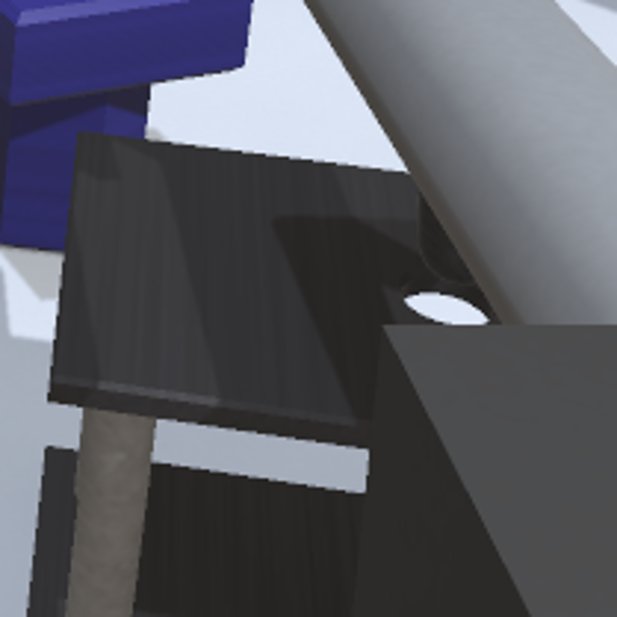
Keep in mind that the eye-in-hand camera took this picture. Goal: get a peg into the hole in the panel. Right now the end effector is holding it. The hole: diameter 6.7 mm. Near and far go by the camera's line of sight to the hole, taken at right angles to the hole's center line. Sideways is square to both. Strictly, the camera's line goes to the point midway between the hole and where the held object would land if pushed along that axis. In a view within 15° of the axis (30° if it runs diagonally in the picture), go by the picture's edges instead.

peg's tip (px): (459, 281)
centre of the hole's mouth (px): (448, 295)
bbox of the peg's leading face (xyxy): [439, 274, 478, 288]
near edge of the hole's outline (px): (444, 319)
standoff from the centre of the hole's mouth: 1.6 mm
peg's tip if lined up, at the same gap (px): (452, 277)
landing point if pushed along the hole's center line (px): (455, 299)

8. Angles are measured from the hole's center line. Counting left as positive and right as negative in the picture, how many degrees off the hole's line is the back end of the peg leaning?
8°

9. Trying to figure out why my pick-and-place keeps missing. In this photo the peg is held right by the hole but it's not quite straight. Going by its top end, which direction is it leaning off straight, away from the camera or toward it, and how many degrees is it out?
Away from the camera, 10°

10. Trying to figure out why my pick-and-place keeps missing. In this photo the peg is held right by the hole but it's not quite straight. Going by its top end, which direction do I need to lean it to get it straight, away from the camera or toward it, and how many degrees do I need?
Toward the camera, 10°

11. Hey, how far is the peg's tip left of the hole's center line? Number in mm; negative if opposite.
-0.5
